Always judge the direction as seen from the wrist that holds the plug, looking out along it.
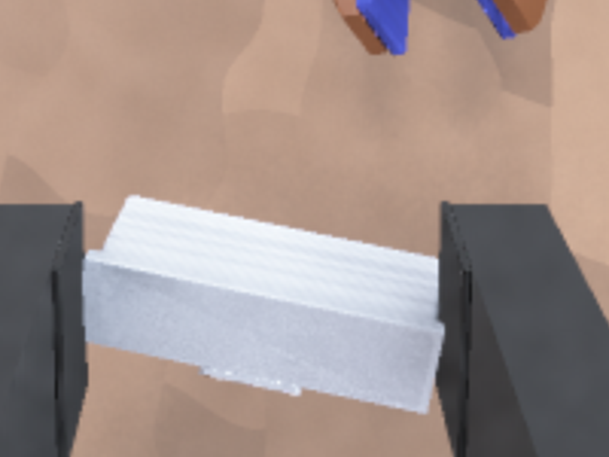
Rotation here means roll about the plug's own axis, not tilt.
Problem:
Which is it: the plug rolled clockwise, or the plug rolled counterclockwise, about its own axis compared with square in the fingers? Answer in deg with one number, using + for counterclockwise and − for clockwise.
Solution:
-8
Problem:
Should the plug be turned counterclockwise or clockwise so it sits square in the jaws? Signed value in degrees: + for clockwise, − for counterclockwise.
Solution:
-8
